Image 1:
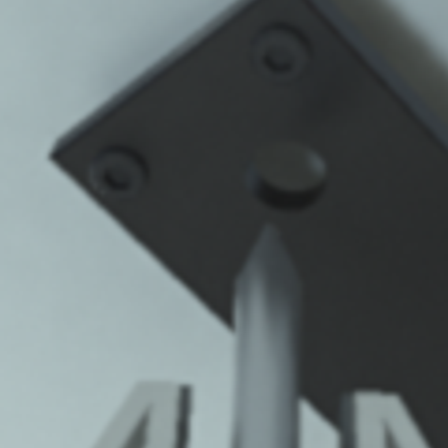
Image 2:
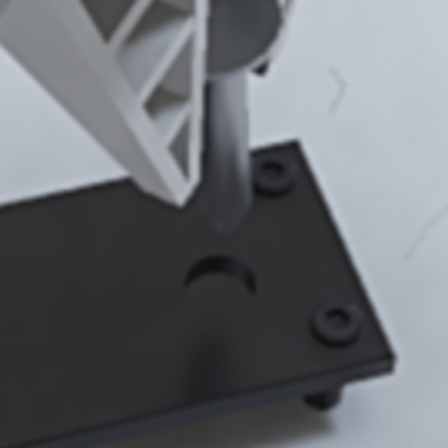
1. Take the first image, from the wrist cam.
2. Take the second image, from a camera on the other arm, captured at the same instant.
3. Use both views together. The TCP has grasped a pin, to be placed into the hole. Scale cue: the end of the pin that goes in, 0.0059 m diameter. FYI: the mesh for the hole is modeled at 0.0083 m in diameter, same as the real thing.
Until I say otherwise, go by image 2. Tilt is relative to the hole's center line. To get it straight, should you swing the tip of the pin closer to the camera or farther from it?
closer

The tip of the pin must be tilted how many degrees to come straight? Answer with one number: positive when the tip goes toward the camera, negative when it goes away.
+7°

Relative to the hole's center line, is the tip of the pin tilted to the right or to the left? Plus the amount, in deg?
right, 5°
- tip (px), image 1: (270,227)
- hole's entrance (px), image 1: (285,176)
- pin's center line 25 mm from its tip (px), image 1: (266,407)
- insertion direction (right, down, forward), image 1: [0.15, -0.59, 0.79]
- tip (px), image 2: (226,236)
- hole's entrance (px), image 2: (220,283)
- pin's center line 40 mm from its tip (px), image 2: (213,28)
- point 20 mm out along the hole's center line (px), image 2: (233,177)
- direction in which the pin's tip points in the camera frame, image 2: [0.10, 0.49, 0.87]
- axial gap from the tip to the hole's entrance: 9.1 mm
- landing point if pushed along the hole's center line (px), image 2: (220,283)
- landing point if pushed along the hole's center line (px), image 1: (284,176)
